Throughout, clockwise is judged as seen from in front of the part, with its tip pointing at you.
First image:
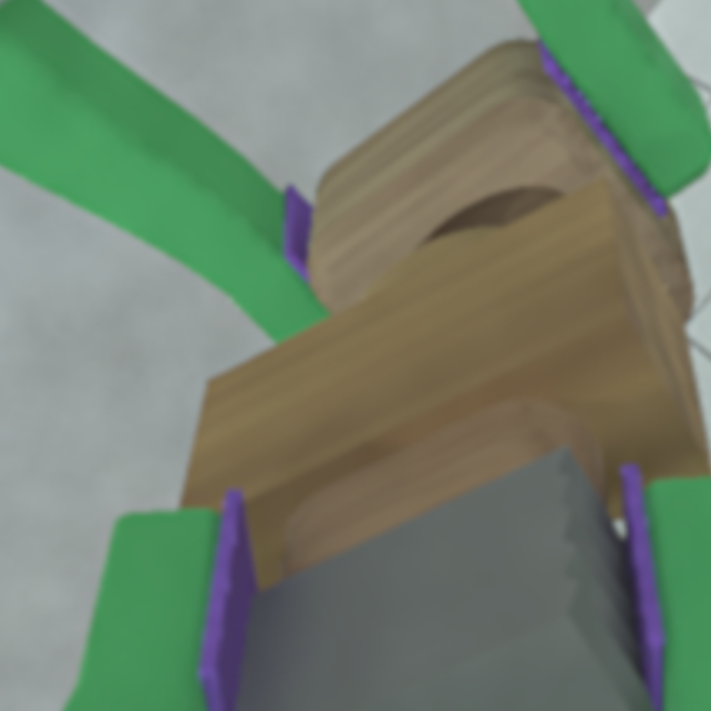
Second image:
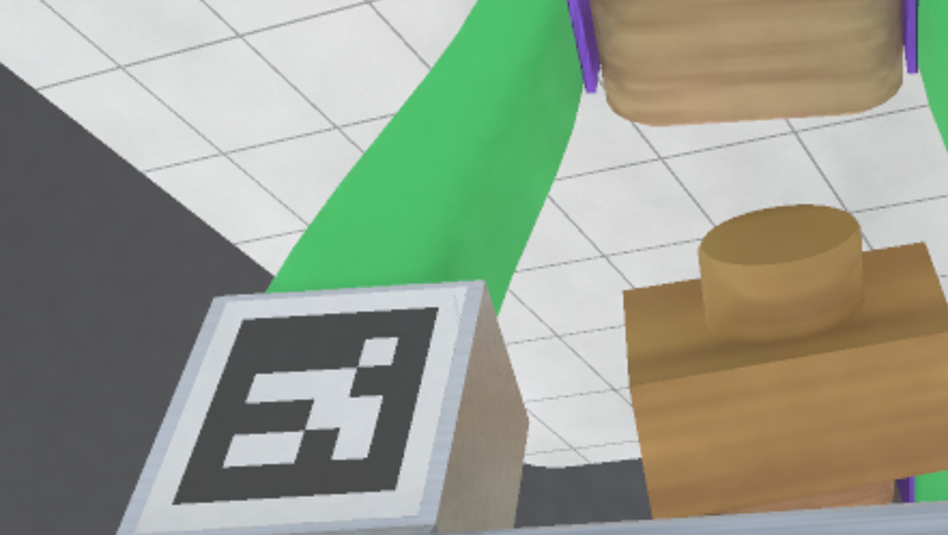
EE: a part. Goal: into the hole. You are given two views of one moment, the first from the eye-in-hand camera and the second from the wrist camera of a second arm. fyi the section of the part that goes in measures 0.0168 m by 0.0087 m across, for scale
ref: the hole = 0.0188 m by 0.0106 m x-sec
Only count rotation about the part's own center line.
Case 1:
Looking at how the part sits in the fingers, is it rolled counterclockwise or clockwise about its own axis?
Clockwise
